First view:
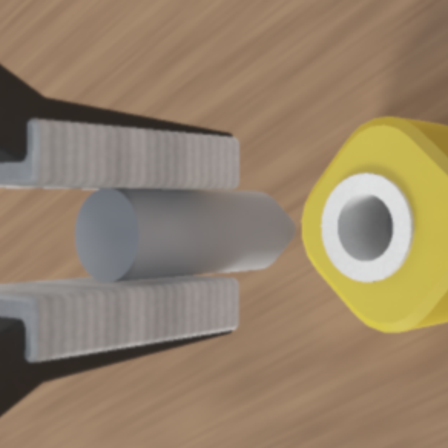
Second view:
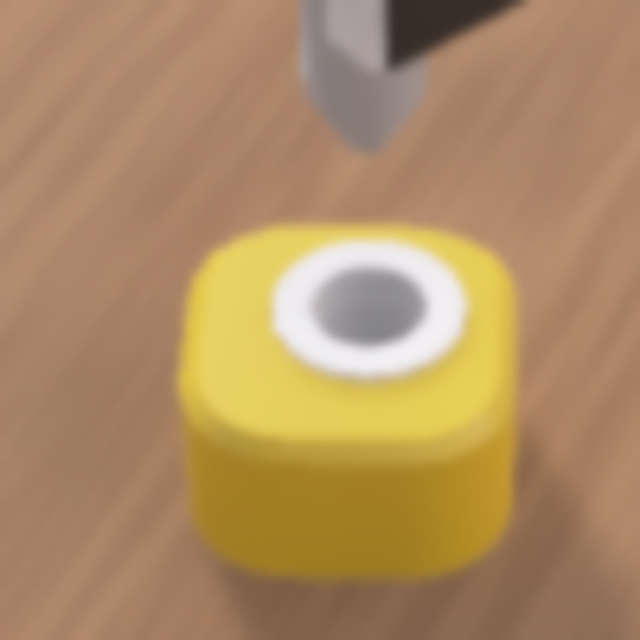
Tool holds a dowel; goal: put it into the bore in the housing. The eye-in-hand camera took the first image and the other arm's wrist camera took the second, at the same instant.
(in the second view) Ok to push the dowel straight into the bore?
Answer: Yes. It's lined up and straight, so push it straight in.
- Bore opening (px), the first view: (364, 227)
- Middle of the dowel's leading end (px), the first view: (285, 229)
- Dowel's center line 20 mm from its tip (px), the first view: (196, 232)
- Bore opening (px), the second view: (368, 306)
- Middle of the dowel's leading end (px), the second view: (366, 139)
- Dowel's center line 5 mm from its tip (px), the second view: (365, 100)
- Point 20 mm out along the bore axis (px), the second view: (366, 160)
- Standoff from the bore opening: 23 mm
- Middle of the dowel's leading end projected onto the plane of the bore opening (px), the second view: (368, 306)
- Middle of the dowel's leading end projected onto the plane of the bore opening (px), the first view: (365, 226)
